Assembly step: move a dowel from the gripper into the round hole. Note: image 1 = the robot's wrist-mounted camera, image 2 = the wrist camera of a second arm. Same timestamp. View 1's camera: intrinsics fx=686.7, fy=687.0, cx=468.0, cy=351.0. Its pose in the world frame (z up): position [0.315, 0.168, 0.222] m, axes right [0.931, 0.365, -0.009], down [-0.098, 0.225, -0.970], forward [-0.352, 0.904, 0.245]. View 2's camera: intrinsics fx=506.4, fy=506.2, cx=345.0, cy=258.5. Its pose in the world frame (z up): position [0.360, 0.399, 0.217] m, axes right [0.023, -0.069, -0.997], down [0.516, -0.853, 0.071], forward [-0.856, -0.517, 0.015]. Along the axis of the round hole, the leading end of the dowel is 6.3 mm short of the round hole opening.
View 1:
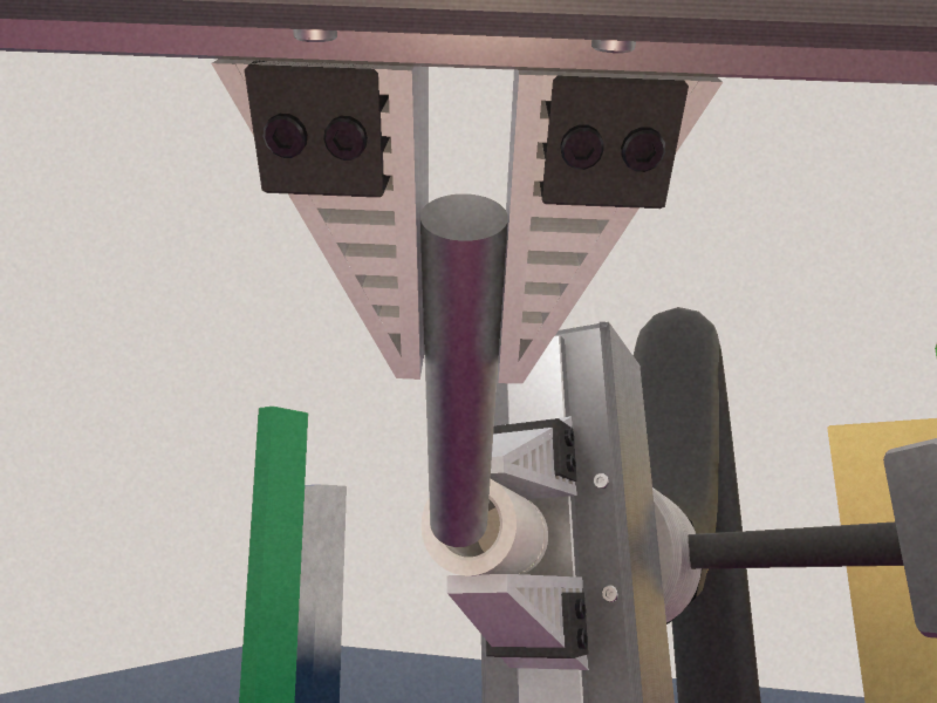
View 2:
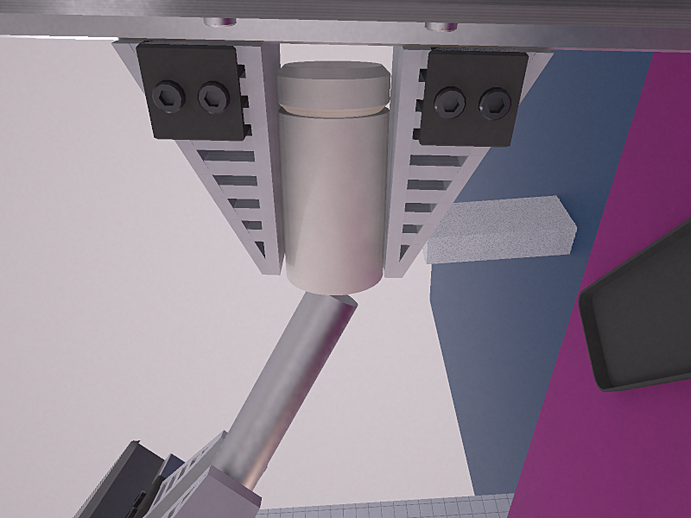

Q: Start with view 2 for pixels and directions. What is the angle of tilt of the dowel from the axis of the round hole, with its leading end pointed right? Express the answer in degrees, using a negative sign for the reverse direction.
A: +29
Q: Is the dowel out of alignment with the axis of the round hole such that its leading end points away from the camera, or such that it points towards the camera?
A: away
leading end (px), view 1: [458, 521]
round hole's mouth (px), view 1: [467, 523]
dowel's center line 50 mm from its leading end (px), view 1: [461, 371]
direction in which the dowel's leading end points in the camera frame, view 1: [-0.02, 0.73, 0.68]
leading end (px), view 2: [335, 292]
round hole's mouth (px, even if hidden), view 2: [334, 271]
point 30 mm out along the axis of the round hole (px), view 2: [335, 368]
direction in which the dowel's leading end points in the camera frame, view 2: [0.48, -0.87, -0.13]
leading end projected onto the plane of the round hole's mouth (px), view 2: [335, 270]
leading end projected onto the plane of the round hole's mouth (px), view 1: [465, 523]
